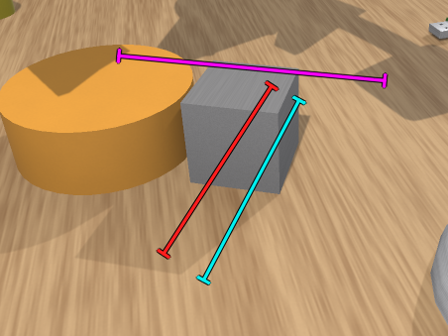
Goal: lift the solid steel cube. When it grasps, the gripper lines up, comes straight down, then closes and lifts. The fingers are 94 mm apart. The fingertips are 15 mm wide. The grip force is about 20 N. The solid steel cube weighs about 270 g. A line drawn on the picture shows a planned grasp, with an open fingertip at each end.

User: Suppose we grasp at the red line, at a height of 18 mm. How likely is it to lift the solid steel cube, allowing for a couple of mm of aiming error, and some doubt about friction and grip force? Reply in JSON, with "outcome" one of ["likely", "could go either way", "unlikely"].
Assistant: {"outcome": "likely"}
